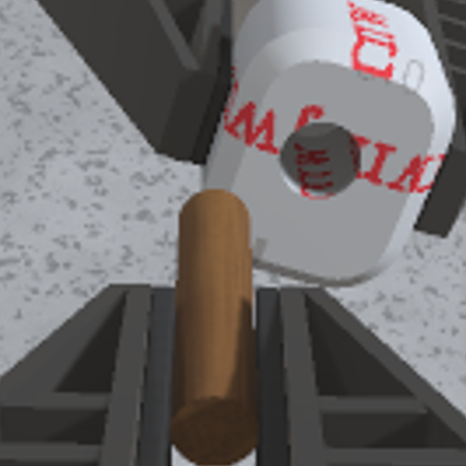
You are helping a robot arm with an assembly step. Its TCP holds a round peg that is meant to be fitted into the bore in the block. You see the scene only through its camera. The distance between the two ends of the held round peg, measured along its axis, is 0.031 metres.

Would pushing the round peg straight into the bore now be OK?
No. Swing the round peg's tail end 2° closer to the camera, pivoting on its tip. Shift the round peg 10.2 mm right and 1.6 mm farther from the camera. Then guide it straight in.
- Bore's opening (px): (320, 160)
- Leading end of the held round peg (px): (214, 221)
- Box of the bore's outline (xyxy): [279, 121, 361, 198]
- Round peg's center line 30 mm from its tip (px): (214, 422)
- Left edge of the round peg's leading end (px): (178, 223)
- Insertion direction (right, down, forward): [0.01, -0.54, 0.84]
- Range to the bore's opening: 14.2 cm
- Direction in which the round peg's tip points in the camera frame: [0.00, -0.58, 0.82]
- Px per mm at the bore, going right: 10.3
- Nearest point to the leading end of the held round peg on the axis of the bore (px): (330, 228)
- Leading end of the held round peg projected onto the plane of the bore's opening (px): (214, 153)
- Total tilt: 2°
